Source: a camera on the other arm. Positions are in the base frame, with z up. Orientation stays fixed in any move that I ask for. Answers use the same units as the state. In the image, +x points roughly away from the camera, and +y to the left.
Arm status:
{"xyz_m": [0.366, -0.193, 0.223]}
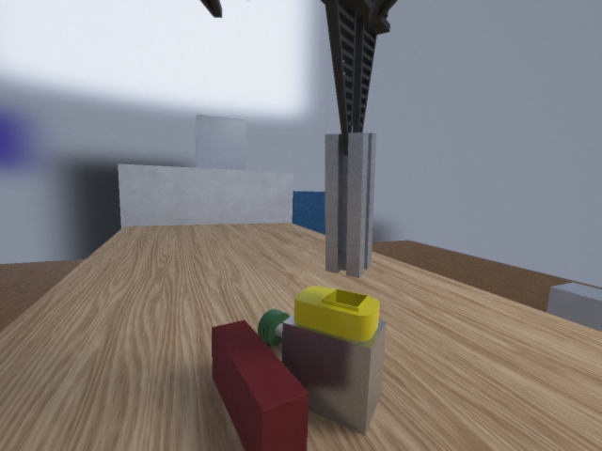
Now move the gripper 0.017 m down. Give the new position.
[0.366, -0.193, 0.206]
